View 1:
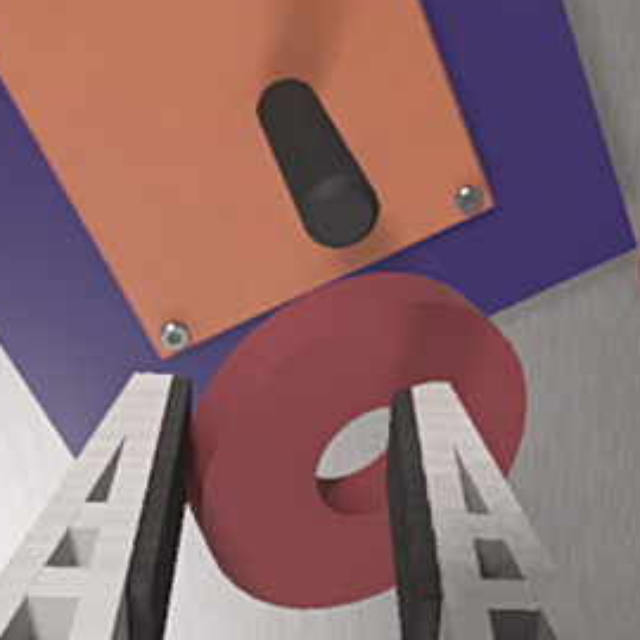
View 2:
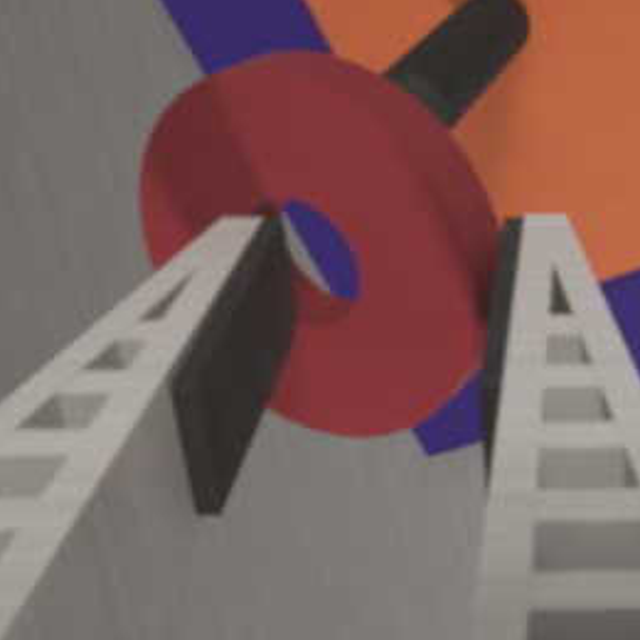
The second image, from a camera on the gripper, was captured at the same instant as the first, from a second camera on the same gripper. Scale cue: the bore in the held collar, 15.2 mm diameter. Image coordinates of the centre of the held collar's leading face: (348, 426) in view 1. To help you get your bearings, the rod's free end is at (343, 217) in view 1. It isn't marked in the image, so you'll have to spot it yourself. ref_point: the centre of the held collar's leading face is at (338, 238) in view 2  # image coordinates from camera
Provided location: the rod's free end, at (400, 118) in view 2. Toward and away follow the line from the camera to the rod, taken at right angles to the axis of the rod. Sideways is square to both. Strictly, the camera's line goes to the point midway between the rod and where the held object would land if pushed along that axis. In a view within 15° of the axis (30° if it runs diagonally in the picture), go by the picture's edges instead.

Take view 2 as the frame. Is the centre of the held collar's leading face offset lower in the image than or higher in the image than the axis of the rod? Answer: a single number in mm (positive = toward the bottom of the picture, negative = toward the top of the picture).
-4.1
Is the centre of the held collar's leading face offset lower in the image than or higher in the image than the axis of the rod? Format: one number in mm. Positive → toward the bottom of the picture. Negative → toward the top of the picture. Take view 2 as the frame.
-4.1
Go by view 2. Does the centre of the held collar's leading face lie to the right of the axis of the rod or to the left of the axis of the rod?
Right
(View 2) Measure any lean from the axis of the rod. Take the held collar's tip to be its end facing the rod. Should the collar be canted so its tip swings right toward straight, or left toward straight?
Left
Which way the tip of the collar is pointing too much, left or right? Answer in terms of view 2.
It points too much to the right.
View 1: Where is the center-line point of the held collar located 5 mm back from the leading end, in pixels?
(366, 450)
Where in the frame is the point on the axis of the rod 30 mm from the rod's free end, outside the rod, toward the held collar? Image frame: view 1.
(391, 311)
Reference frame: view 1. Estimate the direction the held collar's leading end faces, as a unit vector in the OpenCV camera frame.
[-0.41, -0.36, 0.84]
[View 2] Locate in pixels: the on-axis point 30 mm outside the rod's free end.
(321, 197)
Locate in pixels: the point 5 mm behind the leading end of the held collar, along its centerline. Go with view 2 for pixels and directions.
(311, 256)
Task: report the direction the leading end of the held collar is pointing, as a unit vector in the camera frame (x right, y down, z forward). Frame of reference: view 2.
[0.39, -0.41, 0.83]
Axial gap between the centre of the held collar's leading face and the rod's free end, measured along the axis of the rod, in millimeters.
49.1 mm
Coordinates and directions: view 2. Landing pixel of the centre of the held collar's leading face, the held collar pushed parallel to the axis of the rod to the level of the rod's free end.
(466, 96)
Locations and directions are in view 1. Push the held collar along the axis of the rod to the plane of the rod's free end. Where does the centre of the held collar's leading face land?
(281, 243)
